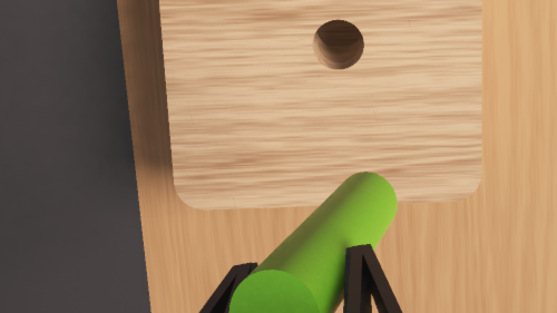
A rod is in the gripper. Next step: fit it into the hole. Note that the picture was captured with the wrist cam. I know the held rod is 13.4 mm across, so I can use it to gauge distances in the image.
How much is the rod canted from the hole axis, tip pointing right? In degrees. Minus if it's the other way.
13

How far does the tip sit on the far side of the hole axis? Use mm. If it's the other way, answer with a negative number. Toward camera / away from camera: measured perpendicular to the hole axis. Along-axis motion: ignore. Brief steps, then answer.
Tip at [367, 202], hole at [338, 44]
Gap along the axis ≈ 60.9 mm
Pushed straight in, it lands at [363, 107]
Its miss has a component of 62.1 px to the far side
Scale that way ≈ 3.3 px/mm
Offset = 62.1 / 3.3 = 18.8 mm
So: 18.8

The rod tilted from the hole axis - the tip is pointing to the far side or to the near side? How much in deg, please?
12° to the far side

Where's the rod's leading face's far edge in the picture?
[365, 232]

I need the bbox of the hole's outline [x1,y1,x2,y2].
[312, 19, 364, 69]

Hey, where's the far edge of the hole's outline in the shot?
[338, 69]

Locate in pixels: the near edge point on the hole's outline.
[338, 19]

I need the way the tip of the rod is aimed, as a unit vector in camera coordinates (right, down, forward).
[0.20, 0.01, 0.98]

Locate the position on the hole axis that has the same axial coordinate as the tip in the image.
[332, 120]

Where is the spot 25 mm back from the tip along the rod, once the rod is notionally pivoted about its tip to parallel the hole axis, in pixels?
[369, 263]
